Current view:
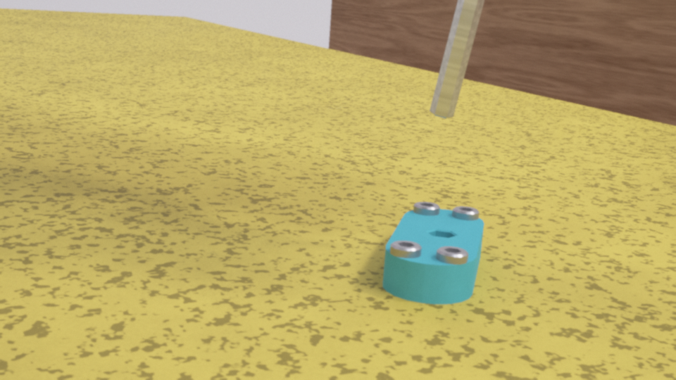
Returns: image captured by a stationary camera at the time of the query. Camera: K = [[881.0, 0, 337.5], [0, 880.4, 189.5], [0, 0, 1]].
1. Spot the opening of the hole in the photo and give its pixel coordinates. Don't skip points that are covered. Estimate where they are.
(441,233)

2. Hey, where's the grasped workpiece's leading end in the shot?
(441,115)

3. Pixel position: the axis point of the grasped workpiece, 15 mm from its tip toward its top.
(457,54)

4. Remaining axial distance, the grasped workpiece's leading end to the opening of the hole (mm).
26.5 mm

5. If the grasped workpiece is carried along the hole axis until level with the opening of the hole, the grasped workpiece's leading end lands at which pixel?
(430,221)

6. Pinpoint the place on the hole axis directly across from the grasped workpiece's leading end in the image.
(452,122)

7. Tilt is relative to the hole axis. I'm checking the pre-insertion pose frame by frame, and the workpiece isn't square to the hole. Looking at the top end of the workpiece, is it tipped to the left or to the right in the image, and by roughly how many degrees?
To the right, about 9°

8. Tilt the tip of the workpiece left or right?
Right

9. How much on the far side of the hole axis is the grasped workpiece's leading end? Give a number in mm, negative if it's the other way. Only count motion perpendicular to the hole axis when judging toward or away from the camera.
9.6

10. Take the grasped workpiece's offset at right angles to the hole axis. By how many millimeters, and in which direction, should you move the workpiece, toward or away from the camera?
9.6 mm toward the camera

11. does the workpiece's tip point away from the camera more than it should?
yes

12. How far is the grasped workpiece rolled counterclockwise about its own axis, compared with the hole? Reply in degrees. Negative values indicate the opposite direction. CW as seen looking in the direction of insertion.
3
